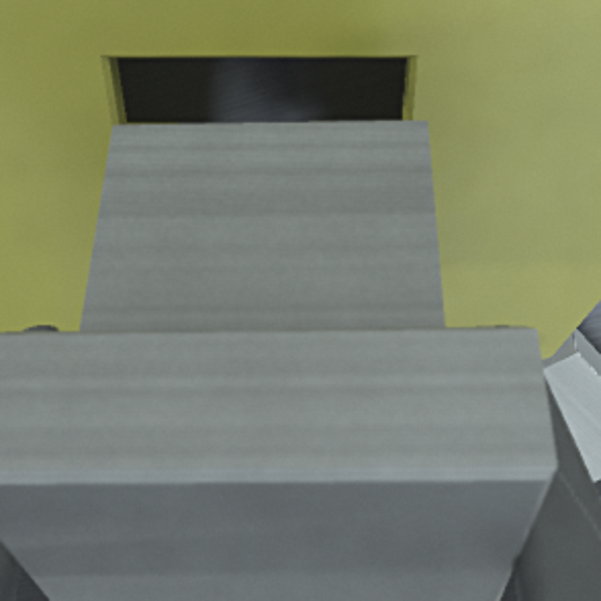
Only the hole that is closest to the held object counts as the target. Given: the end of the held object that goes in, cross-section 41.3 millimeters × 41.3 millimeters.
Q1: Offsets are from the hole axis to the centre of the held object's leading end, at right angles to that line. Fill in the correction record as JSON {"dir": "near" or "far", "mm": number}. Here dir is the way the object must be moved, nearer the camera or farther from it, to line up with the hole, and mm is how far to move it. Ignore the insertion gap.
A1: {"dir": "far", "mm": 0.8}

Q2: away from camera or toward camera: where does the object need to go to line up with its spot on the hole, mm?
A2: away from camera, 0.8 mm

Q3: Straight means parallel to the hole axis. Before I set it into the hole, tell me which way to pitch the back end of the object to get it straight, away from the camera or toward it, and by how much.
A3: Toward the camera by 12.3°

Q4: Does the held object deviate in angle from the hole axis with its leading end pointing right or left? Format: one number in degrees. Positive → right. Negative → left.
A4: -0.7

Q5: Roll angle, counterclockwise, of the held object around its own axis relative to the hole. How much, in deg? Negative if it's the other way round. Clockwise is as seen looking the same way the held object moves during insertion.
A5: 1.4

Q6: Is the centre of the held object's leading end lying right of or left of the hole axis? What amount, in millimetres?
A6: 2.4 mm right

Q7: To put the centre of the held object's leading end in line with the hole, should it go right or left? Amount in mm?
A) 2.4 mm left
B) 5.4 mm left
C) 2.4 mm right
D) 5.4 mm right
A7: A
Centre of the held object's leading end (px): (278, 212)
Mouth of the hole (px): (264, 180)
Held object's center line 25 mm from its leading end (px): (274, 360)
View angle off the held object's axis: 52.2°
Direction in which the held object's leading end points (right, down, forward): [0.00, -0.81, 0.58]
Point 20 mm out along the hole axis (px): (258, 268)
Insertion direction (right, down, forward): [0.00, -0.67, 0.74]
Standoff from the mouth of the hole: 8.5 mm
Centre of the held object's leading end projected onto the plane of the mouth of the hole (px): (280, 177)
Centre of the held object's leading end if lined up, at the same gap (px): (262, 215)
